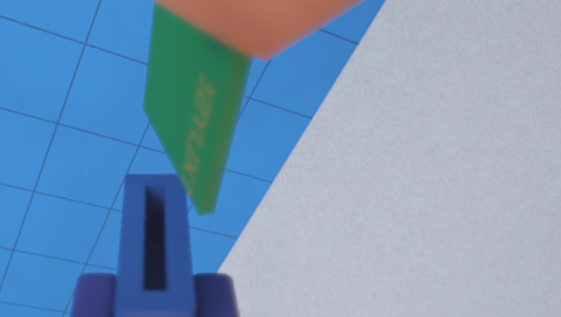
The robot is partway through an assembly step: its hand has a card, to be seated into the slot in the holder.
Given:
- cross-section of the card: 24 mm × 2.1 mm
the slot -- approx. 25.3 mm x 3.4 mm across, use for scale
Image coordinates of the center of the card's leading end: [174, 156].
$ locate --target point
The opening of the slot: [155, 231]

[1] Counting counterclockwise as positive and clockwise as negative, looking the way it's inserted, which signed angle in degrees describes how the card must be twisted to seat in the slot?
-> -19°
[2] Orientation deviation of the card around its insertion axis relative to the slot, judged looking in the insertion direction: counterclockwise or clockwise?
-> counterclockwise
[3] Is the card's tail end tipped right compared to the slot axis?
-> yes
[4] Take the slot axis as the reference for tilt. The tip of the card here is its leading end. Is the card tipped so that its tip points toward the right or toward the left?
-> Its tip points toward the left.
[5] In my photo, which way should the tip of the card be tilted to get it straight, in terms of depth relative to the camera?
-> Toward the camera
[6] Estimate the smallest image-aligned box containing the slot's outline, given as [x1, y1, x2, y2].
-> [142, 185, 167, 291]
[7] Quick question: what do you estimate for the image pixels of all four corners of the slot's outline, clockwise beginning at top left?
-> [145, 185], [164, 185], [167, 291], [142, 291]
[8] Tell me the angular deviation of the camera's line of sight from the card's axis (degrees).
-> 51
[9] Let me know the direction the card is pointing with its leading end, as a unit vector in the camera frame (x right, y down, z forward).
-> [-0.10, 0.75, 0.66]
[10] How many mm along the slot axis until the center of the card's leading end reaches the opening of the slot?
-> 13.2 mm
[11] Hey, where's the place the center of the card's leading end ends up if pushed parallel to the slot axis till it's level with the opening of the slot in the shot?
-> [172, 228]
